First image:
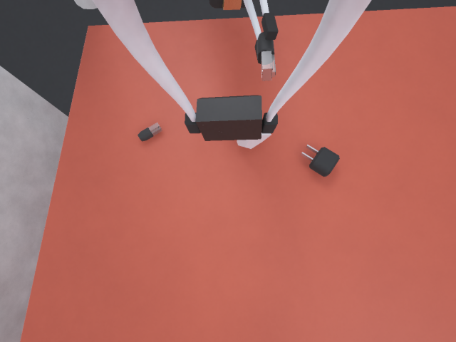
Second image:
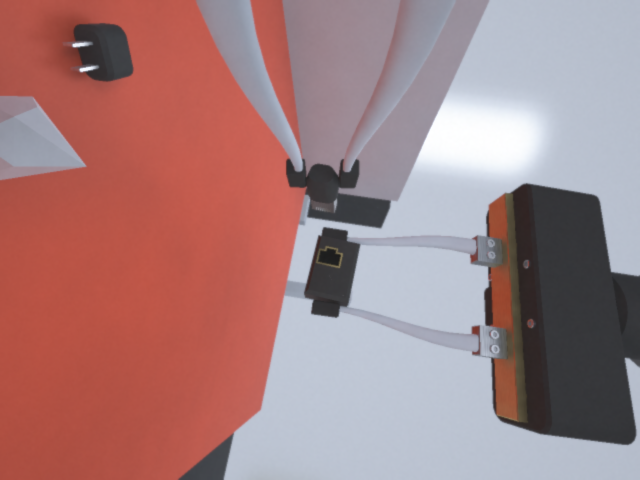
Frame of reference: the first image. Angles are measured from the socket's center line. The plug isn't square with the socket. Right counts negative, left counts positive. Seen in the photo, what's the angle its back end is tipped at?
2°

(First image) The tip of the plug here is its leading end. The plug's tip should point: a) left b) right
a

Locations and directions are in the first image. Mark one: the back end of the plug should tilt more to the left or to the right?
right

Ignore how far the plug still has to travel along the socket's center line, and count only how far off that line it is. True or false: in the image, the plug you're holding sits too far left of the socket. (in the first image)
False

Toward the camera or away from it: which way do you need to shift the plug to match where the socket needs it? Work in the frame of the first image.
Toward

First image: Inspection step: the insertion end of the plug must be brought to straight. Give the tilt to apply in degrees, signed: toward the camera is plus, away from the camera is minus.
-2°

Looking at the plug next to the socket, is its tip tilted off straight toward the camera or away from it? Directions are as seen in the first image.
Its tip is tilted off toward the camera.

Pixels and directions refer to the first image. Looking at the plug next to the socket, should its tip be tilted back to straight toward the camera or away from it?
Its tip should be tilted back away from the camera.
